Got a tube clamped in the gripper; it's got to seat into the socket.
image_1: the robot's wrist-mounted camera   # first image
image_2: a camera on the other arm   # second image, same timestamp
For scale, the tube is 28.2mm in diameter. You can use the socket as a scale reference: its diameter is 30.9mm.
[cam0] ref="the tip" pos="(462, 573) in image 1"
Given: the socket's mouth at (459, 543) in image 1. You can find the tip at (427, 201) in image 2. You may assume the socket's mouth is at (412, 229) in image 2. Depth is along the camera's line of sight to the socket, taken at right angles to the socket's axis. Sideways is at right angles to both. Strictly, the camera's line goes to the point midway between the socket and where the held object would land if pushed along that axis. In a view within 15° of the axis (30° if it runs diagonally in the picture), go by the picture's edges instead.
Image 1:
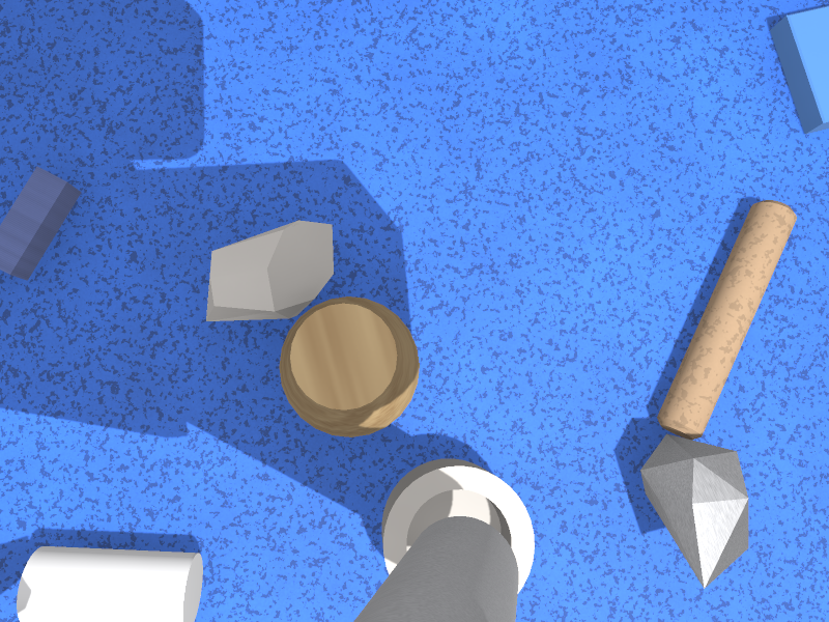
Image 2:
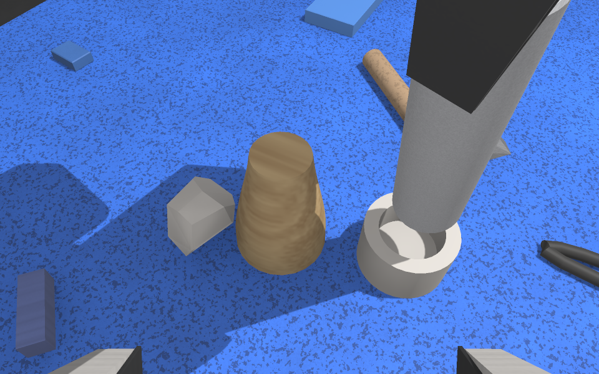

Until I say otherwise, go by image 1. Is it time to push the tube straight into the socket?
No. Tilt the tube's rear end 14° right, pivoting on its tip. Move the tube 0.0027 m right and 0.0018 m toward the top of the picture. Then slide it straight in.
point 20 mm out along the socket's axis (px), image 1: (469, 559)
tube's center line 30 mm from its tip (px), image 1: (447, 611)
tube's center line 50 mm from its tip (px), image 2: (449, 131)
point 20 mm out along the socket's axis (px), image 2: (423, 204)
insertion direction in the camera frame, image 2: [-0.03, 0.62, 0.79]
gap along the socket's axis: 0.0267 m
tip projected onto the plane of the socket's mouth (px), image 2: (412, 235)
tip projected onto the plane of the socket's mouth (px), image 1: (449, 550)

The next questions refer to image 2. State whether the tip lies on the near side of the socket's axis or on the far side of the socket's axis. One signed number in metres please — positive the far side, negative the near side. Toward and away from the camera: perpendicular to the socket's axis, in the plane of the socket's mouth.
-0.0031

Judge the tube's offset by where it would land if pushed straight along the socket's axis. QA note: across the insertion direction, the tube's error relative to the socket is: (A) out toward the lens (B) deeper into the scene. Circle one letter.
A
